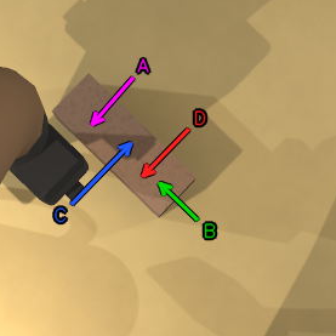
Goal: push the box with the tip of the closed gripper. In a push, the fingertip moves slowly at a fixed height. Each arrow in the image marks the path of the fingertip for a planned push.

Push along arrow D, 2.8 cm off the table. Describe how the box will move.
It slides, and turns clockwise by about 25° (seen from above).
